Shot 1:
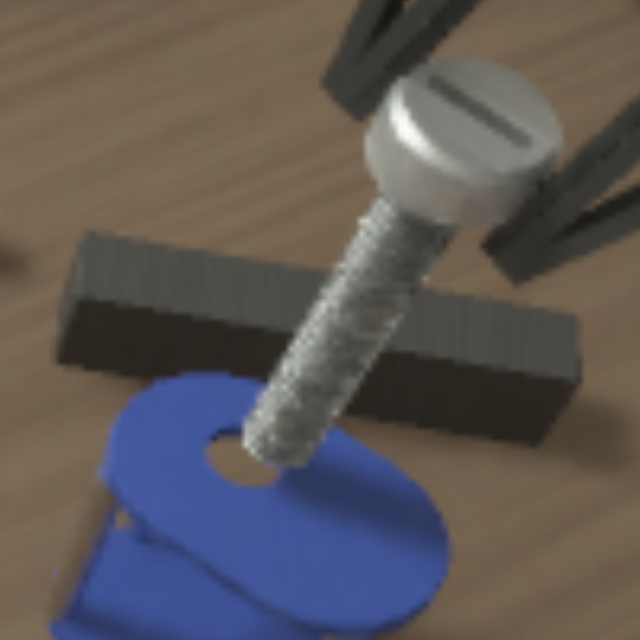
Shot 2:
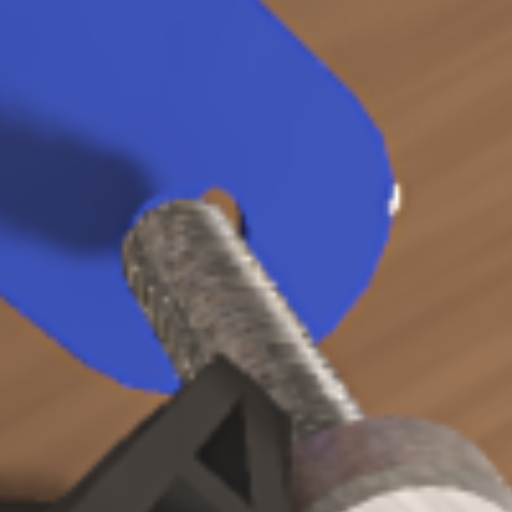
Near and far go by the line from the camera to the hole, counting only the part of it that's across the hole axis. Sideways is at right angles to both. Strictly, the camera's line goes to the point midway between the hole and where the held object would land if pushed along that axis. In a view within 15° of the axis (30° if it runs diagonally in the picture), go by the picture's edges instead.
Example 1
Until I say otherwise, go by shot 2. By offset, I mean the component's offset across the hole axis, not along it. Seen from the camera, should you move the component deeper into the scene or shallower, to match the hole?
Deeper
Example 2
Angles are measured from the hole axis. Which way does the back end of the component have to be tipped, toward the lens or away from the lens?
Away from the lens
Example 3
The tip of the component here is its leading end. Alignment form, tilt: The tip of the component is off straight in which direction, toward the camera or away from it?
The tip is off straight by 4° away from the camera.
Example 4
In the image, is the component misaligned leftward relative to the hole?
Yes
